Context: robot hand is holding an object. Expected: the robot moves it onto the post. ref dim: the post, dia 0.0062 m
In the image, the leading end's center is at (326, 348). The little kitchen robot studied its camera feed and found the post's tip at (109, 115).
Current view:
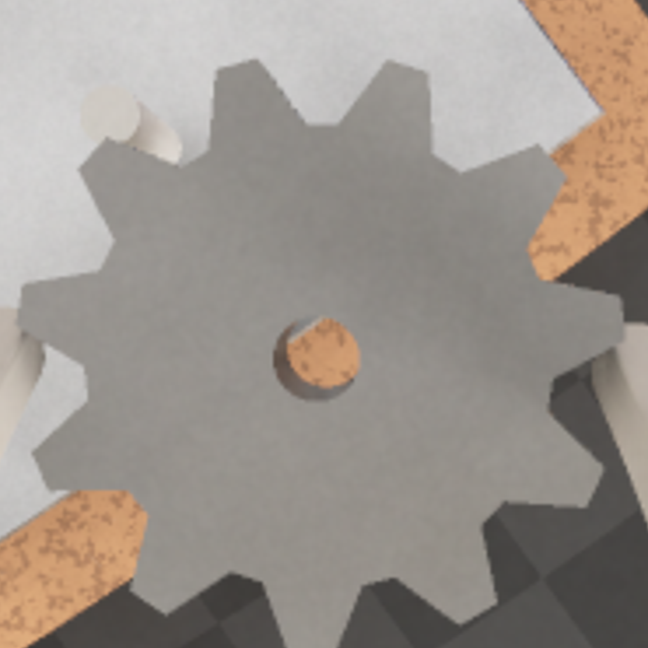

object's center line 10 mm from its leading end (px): (319, 356)
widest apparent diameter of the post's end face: 60 px
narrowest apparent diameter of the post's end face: 59 px
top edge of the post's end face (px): (110, 85)
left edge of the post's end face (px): (79, 114)
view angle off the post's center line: 10°
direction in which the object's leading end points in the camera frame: [0.05, 0.17, 0.98]
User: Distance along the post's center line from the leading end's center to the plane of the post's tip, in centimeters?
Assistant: Can't tell exactly when looking along the axis: about 0.2 to 1.8 cm. A look from the side would help.
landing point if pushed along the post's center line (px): (326, 341)
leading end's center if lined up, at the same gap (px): (94, 105)
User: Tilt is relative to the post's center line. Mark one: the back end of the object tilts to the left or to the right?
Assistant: left
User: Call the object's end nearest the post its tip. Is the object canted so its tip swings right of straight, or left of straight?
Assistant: Right
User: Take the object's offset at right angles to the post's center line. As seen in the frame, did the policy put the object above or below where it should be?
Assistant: Below
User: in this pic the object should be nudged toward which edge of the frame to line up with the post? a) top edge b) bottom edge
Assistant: a
